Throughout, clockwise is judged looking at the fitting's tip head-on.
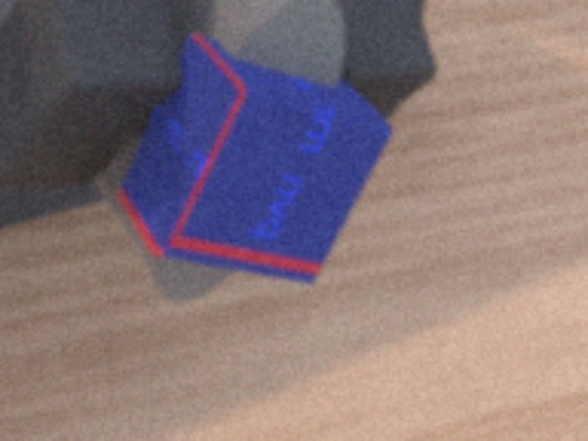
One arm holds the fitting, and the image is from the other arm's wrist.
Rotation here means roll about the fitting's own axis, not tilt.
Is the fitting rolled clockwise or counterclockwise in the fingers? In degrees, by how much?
clockwise, 15.0°
